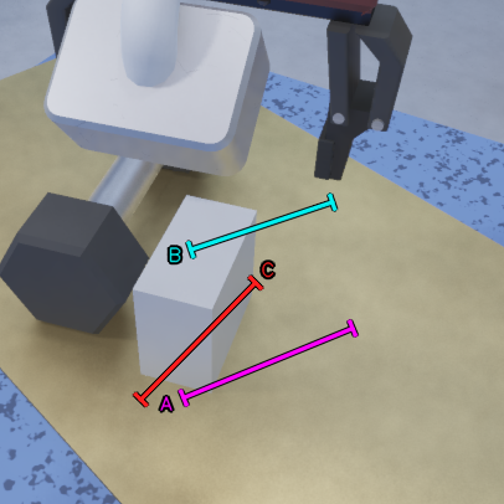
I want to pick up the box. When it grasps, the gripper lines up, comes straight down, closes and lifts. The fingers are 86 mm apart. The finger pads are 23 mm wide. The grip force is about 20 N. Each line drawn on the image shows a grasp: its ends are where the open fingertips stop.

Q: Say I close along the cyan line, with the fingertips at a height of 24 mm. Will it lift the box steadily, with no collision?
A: No.
